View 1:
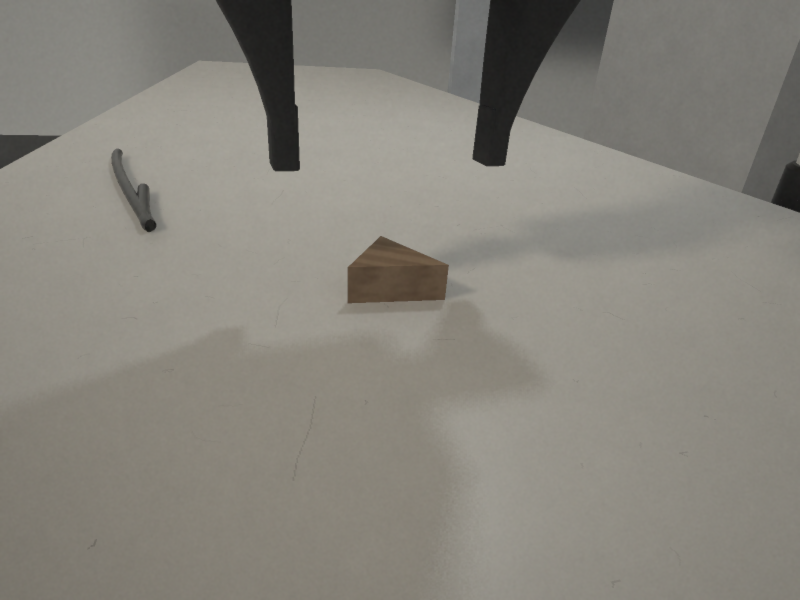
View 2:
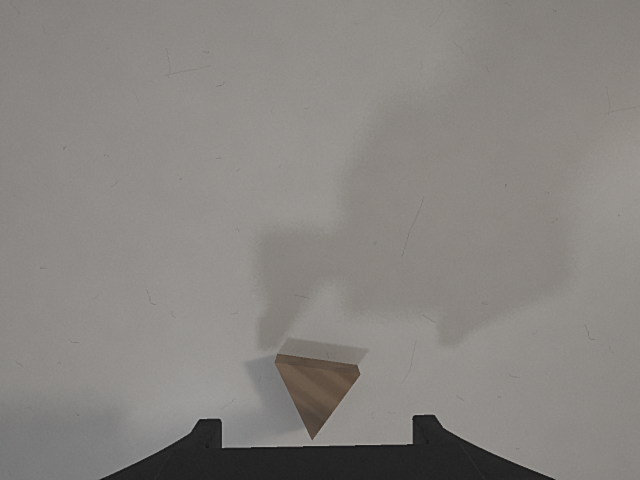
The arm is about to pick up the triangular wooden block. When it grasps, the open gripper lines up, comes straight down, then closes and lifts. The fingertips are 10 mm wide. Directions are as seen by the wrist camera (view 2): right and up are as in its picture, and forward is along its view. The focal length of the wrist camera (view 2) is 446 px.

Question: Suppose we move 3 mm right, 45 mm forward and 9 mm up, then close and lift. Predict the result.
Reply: It's held firmly, and lifts cleanly.

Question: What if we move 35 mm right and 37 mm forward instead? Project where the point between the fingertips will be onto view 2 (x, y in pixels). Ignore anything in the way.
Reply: (396, 397)

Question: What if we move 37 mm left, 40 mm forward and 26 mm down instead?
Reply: (236, 452)
